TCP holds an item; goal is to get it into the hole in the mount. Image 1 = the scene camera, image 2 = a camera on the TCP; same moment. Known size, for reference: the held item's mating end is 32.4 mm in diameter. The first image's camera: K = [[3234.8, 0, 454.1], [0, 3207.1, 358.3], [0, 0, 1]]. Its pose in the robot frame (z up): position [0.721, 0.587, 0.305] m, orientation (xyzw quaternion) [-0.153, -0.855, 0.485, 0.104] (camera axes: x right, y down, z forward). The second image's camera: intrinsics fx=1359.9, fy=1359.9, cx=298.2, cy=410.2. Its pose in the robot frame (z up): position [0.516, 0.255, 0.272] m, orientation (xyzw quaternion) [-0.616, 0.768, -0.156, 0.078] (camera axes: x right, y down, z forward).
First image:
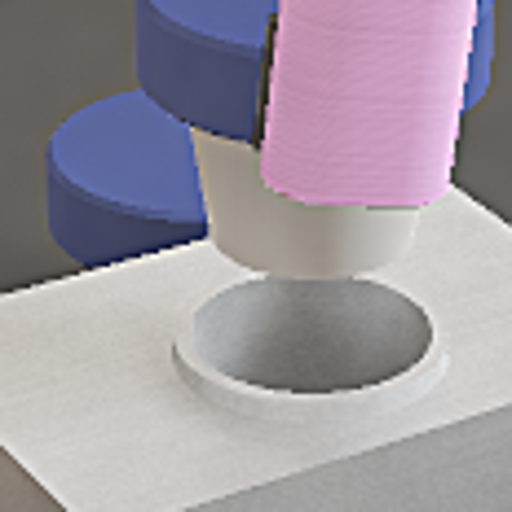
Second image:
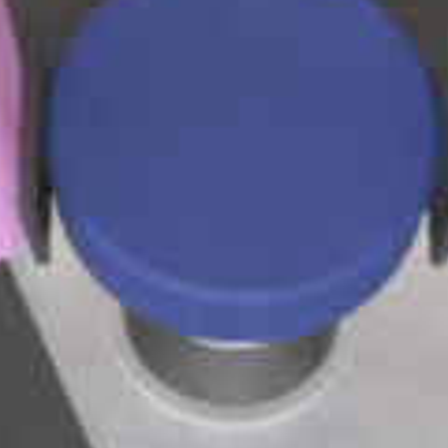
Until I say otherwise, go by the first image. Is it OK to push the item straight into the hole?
Yes. It's lined up and straight, so guide it straight in.
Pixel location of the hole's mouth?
(311,331)
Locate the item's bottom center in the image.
(312,230)
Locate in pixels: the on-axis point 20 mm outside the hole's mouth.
(312,200)
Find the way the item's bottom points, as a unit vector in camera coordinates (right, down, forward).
[-0.03, 0.86, 0.51]
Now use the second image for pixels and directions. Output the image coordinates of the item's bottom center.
(235,258)
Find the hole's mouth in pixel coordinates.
(232,303)
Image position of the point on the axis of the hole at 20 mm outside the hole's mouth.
(236,242)
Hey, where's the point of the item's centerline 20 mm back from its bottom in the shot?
(240,186)
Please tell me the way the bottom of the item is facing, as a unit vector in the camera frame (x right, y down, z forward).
[-0.07, 0.34, 0.94]
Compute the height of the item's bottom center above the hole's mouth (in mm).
15.4
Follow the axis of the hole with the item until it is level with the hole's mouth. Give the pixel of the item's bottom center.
(232,303)
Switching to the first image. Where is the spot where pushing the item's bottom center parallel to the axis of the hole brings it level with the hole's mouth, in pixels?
(311,331)
